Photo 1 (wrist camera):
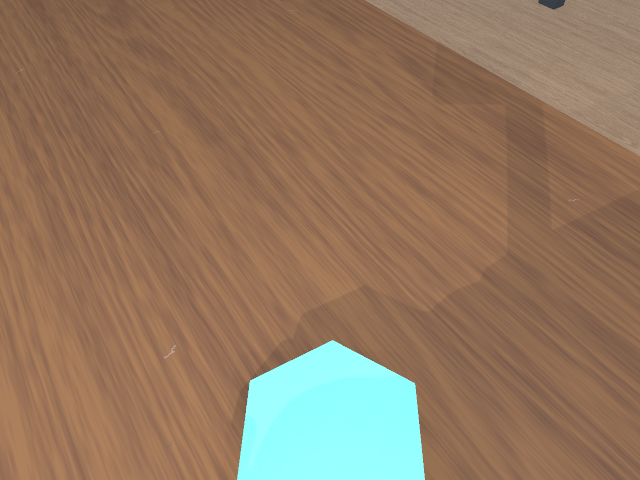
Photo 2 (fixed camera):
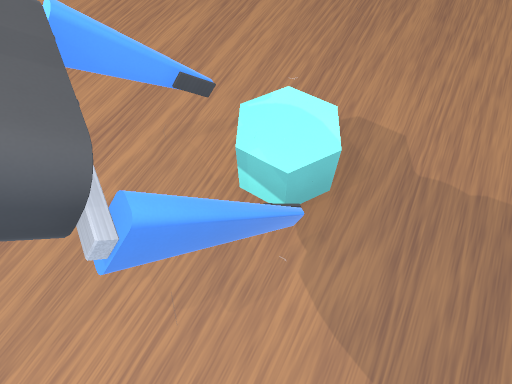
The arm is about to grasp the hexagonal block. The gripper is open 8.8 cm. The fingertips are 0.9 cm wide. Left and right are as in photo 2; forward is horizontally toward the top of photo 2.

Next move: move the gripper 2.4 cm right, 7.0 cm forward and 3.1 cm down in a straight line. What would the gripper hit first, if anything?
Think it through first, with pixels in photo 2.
Path of the gripper's tip: (248, 143) to (286, 95)
Height above the table: 3.7 cm to 0.6 cm
After 3.0 cm, a finger hits the hexagonal block at (311, 171).
Answer: The hexagonal block
